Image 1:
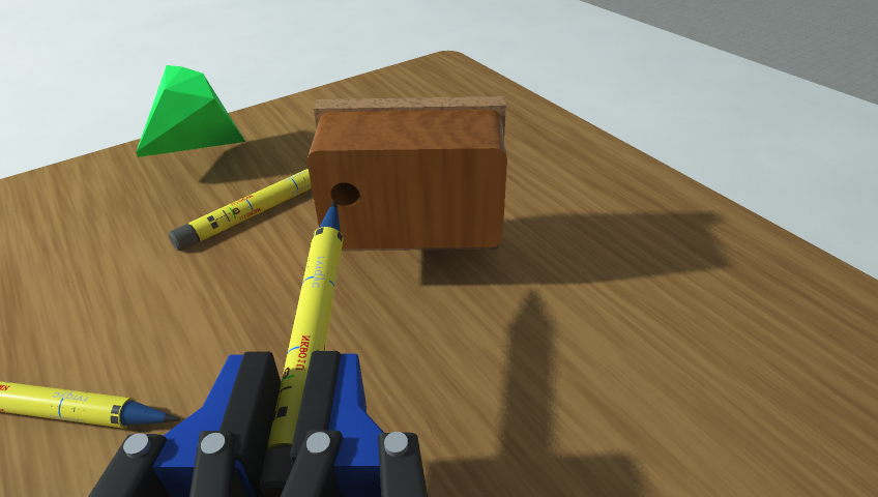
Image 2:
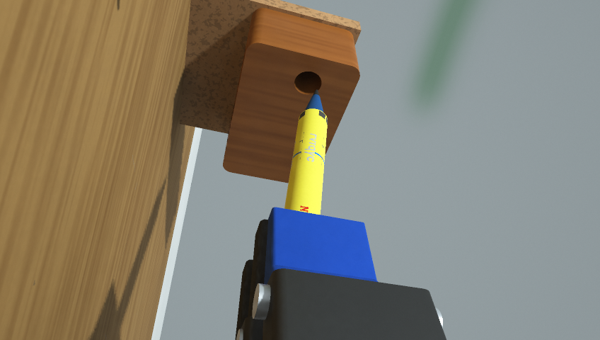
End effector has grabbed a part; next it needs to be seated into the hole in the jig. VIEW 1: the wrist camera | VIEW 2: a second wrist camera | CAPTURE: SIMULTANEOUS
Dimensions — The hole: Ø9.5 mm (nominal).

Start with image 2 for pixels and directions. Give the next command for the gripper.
Tilt the part's back end 5° right and 2° away from the camera, pivoting on its leading end. Shift the part 2.9 mm left and 1.3 mm away from the camera. Then slide it straight in.
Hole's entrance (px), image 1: [345, 194]
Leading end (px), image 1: [335, 200]
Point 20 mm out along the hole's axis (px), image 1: [337, 233]
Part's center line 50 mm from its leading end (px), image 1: [310, 330]
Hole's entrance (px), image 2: [307, 83]
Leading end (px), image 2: [316, 90]
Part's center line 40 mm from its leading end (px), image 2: [306, 175]
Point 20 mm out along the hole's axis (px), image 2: [308, 119]
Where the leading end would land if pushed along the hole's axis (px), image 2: [316, 79]
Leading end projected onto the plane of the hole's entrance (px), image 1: [337, 189]
